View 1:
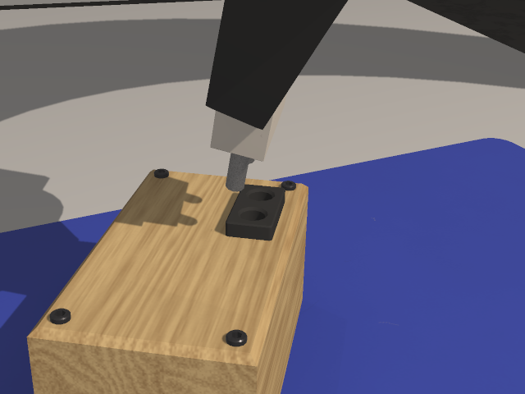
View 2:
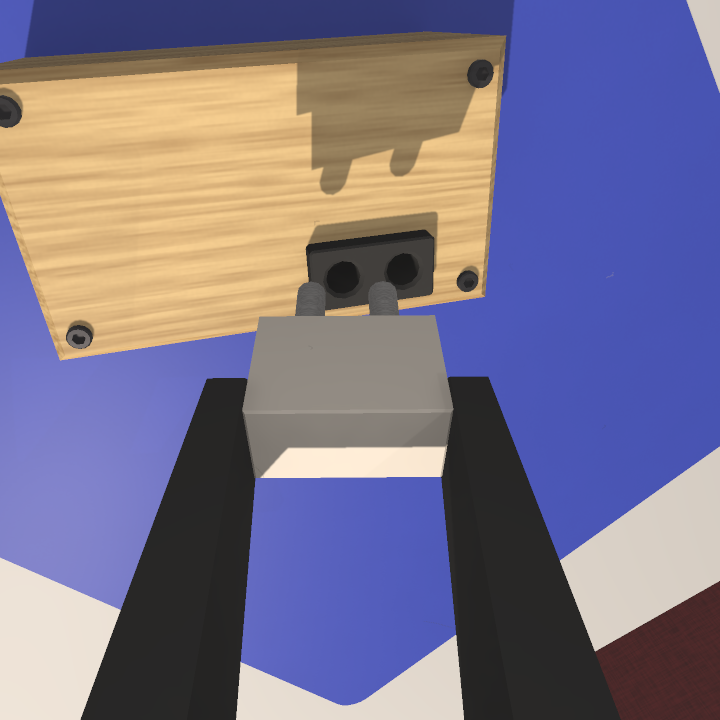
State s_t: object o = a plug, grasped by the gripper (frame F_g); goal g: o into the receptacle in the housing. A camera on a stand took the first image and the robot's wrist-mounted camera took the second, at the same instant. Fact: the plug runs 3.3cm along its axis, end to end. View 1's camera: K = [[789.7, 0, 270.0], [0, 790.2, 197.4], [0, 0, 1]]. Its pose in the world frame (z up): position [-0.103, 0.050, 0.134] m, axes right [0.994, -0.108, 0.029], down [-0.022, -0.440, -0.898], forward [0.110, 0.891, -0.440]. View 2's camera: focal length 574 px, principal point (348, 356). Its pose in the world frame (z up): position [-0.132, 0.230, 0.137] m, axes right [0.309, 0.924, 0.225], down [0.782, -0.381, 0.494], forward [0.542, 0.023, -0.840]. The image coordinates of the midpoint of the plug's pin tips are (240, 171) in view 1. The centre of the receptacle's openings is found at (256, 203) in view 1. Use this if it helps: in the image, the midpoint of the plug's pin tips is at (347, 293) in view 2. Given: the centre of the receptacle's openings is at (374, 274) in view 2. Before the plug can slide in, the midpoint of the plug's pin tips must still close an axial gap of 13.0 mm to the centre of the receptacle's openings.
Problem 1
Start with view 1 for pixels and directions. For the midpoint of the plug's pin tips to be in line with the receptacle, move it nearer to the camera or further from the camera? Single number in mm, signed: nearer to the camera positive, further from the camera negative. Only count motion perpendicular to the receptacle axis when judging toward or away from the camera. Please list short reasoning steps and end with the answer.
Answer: View 1: leading end at (240, 171), receptacle at (256, 203)
View 2: leading end at (347, 293), receptacle at (374, 274)
Let g be the gap along the axis, d the offset away from view 1's camera, and s the offset to the right in view 1
s ≈ -4.5 mm
In view 1 it looks 8.2 mm out along the axis: 0.89 g + 0.45 d + 0.01 s = 8.2
In view 2 it looks -5.5 mm across the axis (right is positive): 0.94 d - 0.35 s = -5.5
Solving: g = 13.1 mm, d = -7.5 mm
Final answer: -7.5
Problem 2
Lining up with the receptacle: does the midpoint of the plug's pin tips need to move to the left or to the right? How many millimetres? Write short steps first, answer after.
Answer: Leading end at (240, 171), receptacle at (256, 203)
Gap along the axis ≈ 13.0 mm
Pushed straight in, it lands at (239, 216)
Its miss has a component of 16.7 px to the left
Scale that way ≈ 3.7 px/mm
Offset = 16.7 / 3.7 = 4.5 mm
Final answer: 4.5 mm right
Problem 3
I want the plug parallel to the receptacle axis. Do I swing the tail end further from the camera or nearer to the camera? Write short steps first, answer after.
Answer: If it were straight, the plug would be seen about 66° from end-on
It's seen about 51° from end-on
Its tail end leans 66 - 51 = 15° nearer to the camera, so its leading end points further from the camera
Final answer: further
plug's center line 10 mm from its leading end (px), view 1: (246, 141)
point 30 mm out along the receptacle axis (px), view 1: (259, 99)
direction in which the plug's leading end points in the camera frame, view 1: [-0.17, 0.75, 0.64]
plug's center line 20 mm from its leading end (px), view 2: (347, 373)
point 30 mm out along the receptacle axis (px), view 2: (427, 349)
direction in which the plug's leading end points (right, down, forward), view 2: [-0.01, -0.66, 0.75]
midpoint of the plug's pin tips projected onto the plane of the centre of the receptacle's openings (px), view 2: (331, 265)
